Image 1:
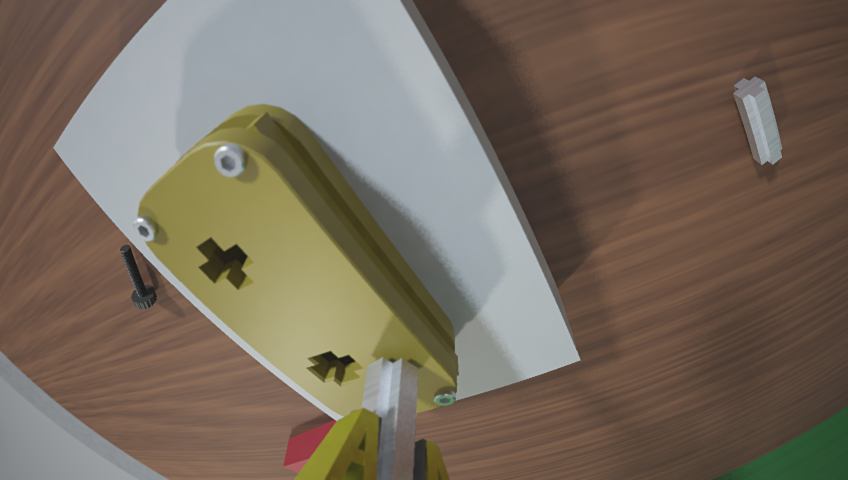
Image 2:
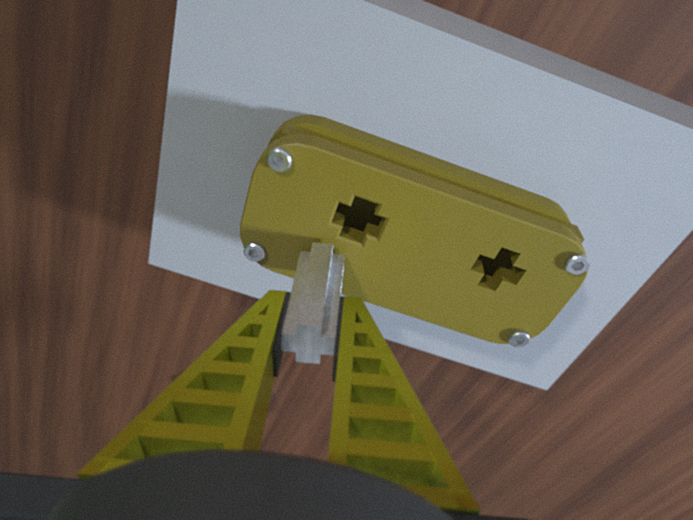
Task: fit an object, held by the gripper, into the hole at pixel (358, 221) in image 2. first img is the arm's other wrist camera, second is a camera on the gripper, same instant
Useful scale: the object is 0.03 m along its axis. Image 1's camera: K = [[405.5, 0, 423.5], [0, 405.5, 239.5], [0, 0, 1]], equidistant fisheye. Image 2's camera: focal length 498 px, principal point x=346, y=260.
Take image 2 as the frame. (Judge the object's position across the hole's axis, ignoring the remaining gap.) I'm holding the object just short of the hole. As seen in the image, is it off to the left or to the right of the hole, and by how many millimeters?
To the left, 6.9 mm
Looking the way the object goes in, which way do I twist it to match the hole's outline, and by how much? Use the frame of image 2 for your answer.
Clockwise, 15°
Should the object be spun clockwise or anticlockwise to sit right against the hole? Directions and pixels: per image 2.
clockwise
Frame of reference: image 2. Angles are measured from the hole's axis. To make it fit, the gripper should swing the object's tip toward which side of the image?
Right
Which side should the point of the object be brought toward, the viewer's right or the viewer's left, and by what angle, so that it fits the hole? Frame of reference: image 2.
The viewer's right, 3°
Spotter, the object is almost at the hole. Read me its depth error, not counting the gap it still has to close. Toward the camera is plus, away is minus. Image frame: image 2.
-12.7 mm
